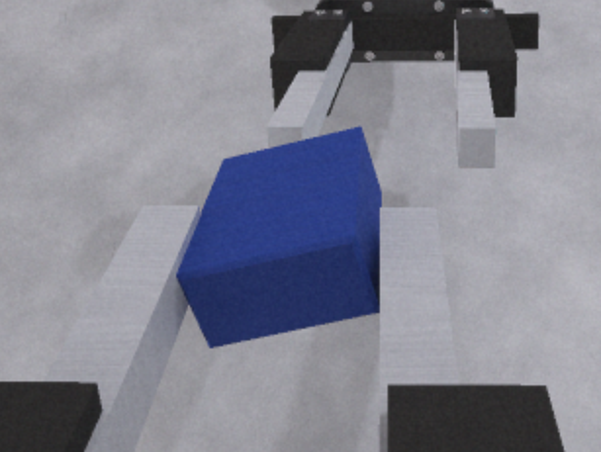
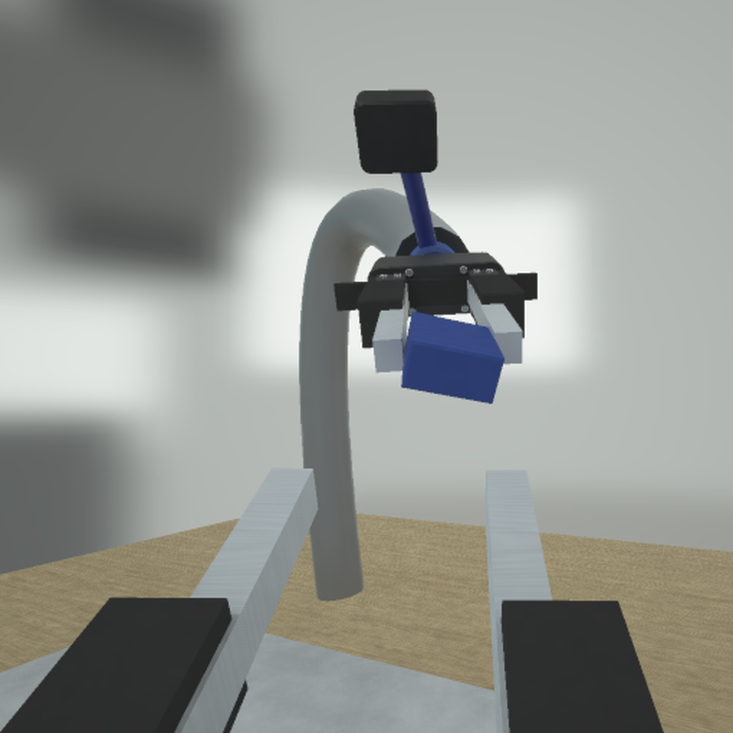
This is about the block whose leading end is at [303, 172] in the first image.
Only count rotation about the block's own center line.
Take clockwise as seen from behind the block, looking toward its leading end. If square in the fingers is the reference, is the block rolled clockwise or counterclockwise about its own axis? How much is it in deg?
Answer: 15.5° counterclockwise
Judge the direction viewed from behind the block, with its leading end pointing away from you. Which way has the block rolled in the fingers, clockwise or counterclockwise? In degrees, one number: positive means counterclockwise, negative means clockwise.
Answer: 15.5
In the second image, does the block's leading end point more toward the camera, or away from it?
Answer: toward
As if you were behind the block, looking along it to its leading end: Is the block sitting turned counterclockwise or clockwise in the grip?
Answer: counterclockwise
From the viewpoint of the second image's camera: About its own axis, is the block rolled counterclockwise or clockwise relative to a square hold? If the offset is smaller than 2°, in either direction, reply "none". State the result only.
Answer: clockwise
